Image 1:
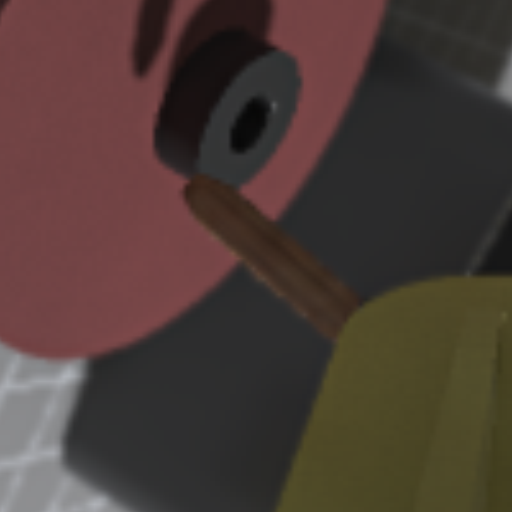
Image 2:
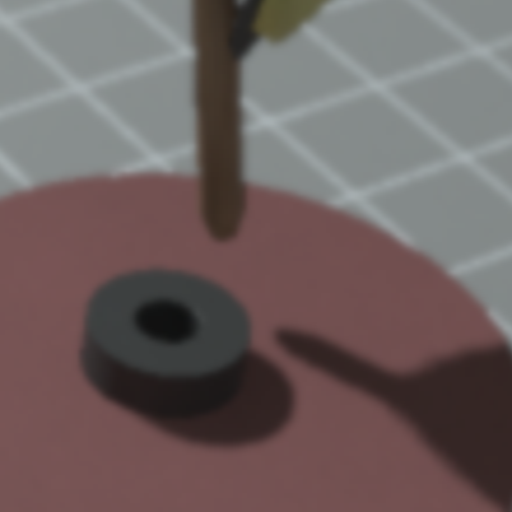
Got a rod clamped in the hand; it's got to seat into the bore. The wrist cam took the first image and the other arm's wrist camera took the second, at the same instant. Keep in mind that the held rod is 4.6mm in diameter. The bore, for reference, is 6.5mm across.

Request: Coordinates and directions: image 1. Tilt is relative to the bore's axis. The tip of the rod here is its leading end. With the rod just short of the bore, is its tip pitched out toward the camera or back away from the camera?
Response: Out toward the camera
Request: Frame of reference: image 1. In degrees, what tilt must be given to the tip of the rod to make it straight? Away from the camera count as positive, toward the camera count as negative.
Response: +5°
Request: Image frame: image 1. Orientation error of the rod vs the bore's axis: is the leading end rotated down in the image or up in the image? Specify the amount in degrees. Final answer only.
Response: 11° up
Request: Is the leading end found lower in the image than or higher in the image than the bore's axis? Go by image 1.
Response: lower
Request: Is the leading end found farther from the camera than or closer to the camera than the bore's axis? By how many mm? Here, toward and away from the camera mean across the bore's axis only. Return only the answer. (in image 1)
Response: 9 mm closer
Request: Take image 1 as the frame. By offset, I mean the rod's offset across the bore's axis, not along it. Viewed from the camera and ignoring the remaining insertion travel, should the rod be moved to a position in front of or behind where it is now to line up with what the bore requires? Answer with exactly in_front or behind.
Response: behind
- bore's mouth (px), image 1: (251, 123)
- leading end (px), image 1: (192, 184)
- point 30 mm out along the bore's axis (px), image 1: (504, 265)
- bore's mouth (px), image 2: (168, 320)
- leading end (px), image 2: (223, 234)
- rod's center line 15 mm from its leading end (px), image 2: (218, 98)
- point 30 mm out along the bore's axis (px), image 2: (204, 64)
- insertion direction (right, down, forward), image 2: [-0.03, 0.79, 0.61]
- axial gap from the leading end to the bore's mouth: 3 mm
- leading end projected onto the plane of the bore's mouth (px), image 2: (220, 255)
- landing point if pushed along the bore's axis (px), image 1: (170, 172)
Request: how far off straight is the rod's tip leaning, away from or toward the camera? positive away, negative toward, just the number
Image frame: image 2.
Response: -7°
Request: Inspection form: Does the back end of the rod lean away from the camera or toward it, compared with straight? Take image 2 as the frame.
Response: The back end leans 7° away from the camera.
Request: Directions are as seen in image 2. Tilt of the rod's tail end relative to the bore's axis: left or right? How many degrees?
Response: 9° left
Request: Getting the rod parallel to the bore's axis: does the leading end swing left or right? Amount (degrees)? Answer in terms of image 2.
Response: 9° left
